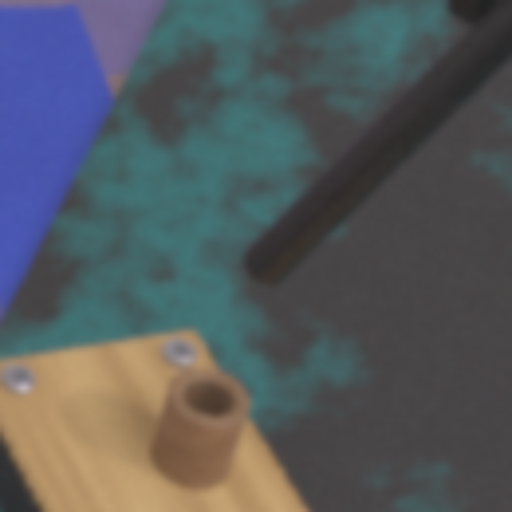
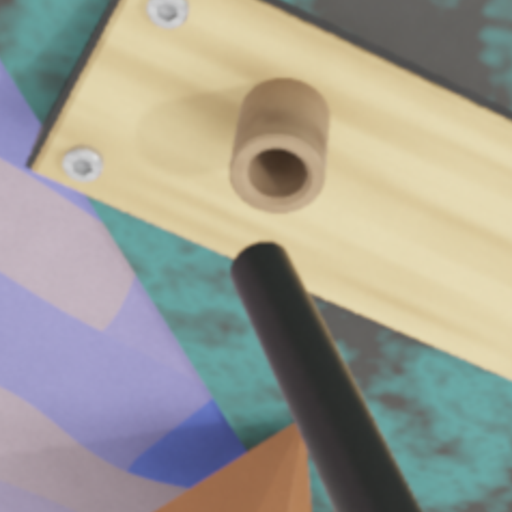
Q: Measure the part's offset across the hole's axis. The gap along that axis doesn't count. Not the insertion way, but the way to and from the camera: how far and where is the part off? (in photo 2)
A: 4.3 mm too close to the camera

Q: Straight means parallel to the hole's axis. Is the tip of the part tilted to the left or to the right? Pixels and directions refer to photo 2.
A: The tip is tilted to the left.

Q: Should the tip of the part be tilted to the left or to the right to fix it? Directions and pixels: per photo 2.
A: The tip should be tilted to the right.

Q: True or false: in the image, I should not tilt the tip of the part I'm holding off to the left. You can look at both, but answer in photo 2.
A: True

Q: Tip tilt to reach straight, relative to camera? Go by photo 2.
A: 6° toward the camera.

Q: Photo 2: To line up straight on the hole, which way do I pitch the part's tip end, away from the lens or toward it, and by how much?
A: Toward the lens, 6°
